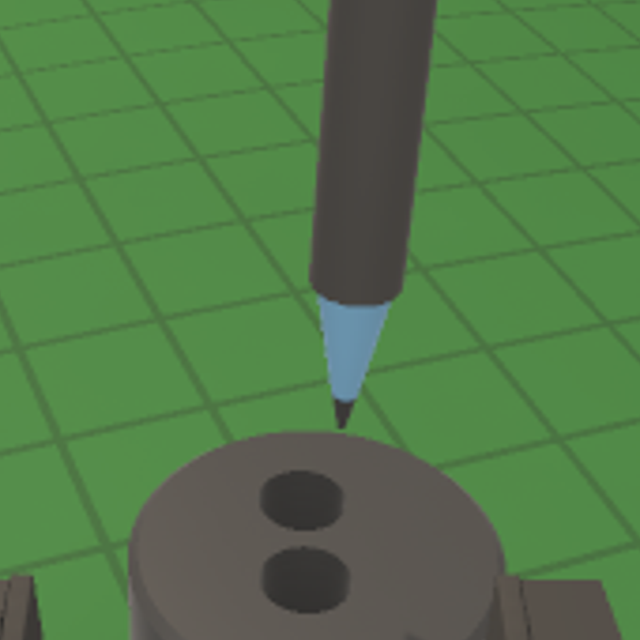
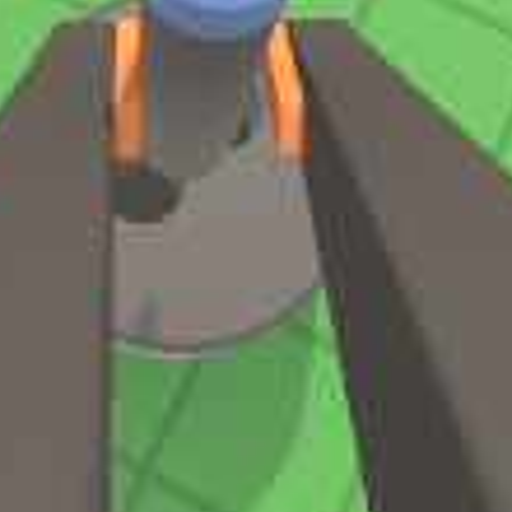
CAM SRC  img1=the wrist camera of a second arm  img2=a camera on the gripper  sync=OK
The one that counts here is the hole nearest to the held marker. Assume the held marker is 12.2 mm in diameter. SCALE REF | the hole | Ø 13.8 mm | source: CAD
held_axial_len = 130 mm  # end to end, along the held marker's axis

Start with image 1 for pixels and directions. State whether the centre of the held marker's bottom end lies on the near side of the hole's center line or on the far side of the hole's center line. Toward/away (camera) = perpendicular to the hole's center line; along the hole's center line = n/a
far side

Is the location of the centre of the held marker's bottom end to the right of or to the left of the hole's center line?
right
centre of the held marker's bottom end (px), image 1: (341, 426)
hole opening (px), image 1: (306, 579)
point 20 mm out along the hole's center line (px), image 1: (315, 479)
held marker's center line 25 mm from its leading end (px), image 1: (356, 277)
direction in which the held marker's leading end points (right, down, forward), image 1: [-0.04, 0.69, 0.73]
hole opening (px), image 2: (143, 179)
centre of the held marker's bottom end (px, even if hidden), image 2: (180, 157)
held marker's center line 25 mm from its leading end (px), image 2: (185, 132)
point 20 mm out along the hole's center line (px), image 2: (143, 163)
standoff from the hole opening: 26.2 mm
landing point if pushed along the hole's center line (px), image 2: (176, 178)
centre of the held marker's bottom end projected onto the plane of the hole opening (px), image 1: (327, 560)
